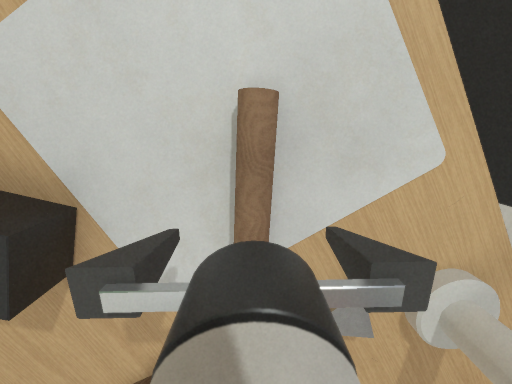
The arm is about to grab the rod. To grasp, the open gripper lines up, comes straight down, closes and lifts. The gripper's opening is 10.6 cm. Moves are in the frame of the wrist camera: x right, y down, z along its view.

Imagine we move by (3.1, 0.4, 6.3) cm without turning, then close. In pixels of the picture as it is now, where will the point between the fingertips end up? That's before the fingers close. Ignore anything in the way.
(284, 225)

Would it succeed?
Yes.
